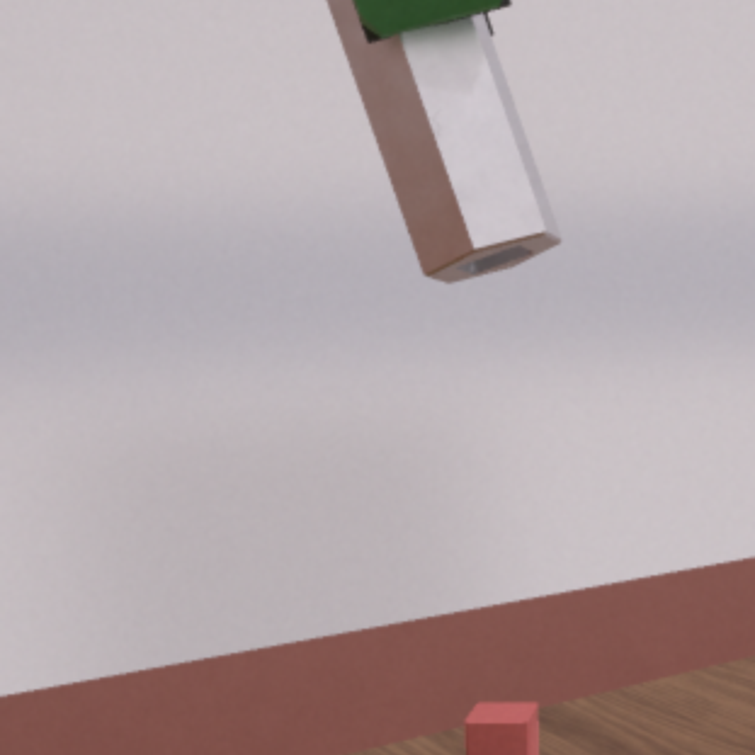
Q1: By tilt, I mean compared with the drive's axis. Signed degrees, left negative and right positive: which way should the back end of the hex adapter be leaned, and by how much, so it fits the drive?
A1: +17°

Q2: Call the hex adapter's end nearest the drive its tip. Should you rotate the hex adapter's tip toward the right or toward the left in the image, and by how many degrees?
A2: Toward the left, 17°

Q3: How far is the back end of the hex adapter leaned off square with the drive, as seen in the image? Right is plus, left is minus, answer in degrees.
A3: -17°

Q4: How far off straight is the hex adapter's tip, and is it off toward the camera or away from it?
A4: 10°, toward the camera

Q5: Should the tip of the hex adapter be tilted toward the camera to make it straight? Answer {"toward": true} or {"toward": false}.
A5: {"toward": false}

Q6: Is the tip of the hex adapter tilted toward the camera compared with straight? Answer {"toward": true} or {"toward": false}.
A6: {"toward": true}

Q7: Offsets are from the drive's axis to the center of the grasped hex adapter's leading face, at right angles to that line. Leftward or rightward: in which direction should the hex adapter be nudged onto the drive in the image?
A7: Leftward

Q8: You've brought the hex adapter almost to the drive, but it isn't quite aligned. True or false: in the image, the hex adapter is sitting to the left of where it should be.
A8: False

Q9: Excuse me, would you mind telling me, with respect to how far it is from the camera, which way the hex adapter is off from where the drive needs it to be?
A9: Too far from the camera
